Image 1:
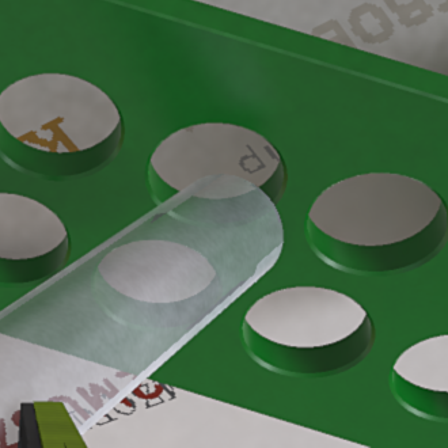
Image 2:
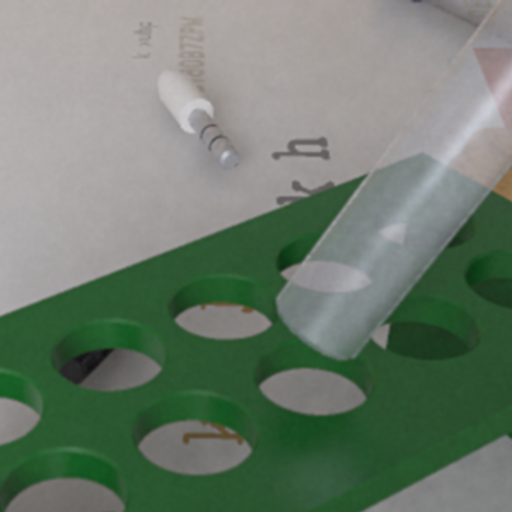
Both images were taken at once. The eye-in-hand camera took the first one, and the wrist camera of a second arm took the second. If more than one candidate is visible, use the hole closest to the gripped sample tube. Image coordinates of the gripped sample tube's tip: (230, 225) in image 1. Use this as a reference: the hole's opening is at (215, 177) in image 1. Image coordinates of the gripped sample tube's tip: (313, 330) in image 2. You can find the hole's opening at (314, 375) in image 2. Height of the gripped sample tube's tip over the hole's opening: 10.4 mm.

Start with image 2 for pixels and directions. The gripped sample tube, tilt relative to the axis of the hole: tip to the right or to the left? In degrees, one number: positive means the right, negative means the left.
-29.5
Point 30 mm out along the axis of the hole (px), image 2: (333, 220)
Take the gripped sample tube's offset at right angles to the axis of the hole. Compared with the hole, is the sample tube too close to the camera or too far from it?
Too close
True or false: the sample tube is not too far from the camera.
True
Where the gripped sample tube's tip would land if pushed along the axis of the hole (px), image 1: (228, 178)
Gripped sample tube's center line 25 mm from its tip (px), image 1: (158, 281)
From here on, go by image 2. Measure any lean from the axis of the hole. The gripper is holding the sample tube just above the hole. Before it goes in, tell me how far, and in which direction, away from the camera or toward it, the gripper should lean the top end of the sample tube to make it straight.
14.0 degrees, toward the camera
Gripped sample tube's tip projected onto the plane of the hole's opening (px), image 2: (307, 380)
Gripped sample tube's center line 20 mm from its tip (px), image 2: (390, 231)
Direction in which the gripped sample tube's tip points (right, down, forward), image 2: [-0.51, 0.70, 0.50]
